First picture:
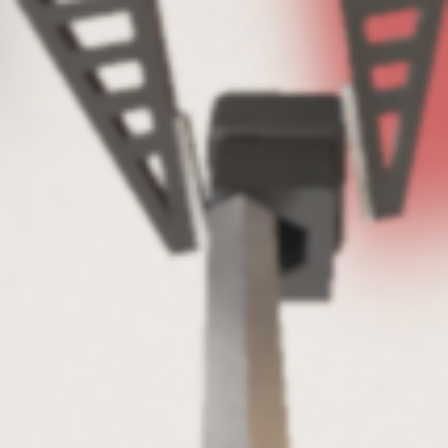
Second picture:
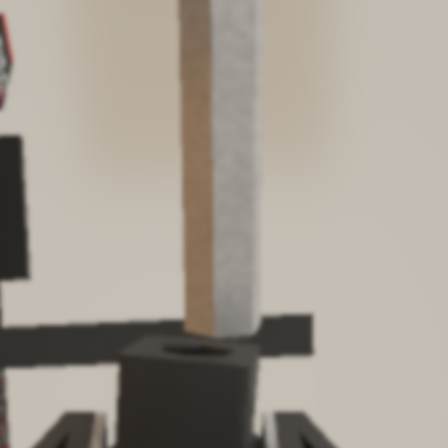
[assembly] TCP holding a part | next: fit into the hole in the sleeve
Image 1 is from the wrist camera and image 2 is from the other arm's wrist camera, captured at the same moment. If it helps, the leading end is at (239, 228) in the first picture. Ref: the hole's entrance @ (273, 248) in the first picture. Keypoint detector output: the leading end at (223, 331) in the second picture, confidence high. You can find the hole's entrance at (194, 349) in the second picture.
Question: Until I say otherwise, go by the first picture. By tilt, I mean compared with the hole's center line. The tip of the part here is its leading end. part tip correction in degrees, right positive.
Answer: 3
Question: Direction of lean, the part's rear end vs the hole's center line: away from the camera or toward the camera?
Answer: Toward
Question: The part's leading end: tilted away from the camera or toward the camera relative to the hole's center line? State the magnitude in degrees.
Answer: Away, 8°
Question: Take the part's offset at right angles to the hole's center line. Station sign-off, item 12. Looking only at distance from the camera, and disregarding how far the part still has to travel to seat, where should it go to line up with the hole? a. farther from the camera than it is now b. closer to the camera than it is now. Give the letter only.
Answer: a
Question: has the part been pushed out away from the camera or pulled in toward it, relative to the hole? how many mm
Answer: pulled in toward the camera, 4.6 mm
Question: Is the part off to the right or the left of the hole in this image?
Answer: The left
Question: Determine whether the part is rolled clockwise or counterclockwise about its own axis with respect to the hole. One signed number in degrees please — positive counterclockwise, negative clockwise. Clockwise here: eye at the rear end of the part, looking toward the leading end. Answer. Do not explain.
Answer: -5
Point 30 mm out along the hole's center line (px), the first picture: (263, 396)
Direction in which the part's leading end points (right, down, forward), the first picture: [-0.02, -0.56, 0.83]
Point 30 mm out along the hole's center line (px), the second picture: (212, 101)
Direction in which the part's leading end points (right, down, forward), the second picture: [0.02, 0.94, 0.33]
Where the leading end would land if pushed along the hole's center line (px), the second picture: (220, 358)
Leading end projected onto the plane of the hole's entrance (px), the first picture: (240, 214)
